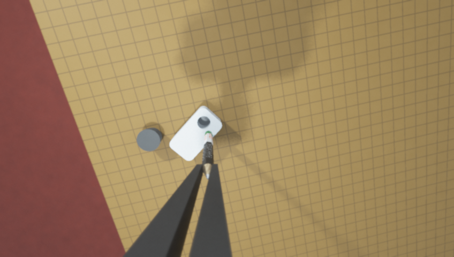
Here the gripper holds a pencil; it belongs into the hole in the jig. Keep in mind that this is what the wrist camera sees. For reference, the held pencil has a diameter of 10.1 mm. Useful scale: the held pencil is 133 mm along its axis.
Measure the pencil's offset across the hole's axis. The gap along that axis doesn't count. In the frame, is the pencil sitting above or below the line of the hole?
Below
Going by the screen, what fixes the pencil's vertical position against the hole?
Bring it higher
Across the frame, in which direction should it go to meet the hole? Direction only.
left
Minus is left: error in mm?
6.1 mm
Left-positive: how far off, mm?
-6.1 mm
